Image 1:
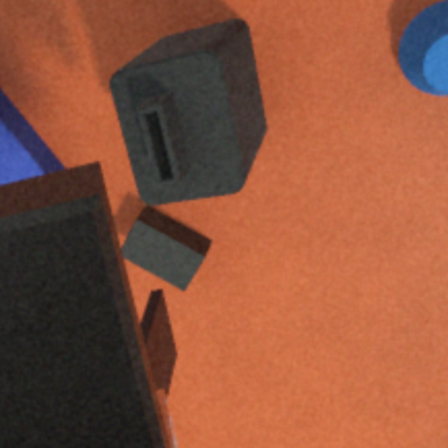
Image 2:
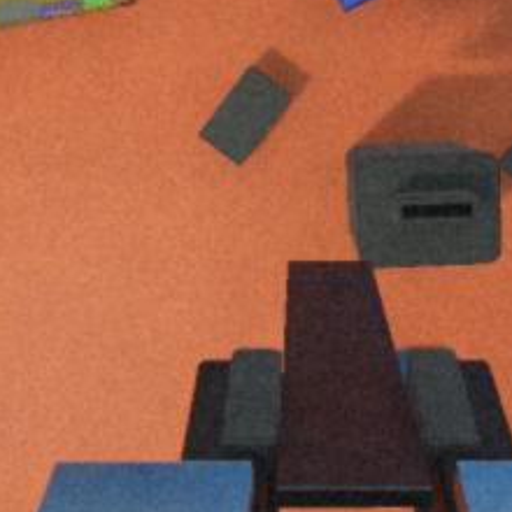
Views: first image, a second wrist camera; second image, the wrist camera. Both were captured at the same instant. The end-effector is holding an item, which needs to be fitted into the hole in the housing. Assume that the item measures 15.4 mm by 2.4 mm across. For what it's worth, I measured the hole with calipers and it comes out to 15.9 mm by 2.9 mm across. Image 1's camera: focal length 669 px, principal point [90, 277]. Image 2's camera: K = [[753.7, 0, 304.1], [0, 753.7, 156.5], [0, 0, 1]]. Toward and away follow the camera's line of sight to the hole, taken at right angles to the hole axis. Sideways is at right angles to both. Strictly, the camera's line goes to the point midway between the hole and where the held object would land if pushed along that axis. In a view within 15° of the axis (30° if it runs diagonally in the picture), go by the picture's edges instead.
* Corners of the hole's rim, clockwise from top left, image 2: [403, 206], [472, 203], [472, 215], [403, 218]
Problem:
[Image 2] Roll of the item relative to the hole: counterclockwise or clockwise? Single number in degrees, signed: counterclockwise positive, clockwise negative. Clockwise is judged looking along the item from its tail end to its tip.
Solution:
-2
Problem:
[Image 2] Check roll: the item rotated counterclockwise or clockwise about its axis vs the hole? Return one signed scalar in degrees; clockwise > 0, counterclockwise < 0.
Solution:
2
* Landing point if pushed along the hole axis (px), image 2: [324, 232]
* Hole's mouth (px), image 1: [158, 147]
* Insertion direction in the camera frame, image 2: [0.00, -0.08, 1.00]
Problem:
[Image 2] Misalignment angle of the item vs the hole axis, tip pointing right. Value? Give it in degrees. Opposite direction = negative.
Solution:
0
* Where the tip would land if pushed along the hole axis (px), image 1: [199, 247]
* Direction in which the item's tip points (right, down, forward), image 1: [0.24, -0.46, 0.85]
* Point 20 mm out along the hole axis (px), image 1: [133, 178]
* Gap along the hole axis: 34 mm
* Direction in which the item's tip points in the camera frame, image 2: [-0.01, -0.19, 0.98]
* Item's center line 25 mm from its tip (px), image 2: [335, 321]
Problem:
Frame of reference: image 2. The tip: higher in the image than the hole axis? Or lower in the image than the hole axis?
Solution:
Lower
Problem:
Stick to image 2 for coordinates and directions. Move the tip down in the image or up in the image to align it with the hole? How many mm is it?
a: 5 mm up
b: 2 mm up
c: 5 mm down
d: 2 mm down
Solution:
a
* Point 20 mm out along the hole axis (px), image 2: [455, 226]
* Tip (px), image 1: [164, 322]
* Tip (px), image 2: [329, 266]
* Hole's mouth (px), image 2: [438, 210]
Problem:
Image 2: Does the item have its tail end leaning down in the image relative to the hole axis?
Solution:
Yes
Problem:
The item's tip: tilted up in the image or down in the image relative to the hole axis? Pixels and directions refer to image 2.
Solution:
Up
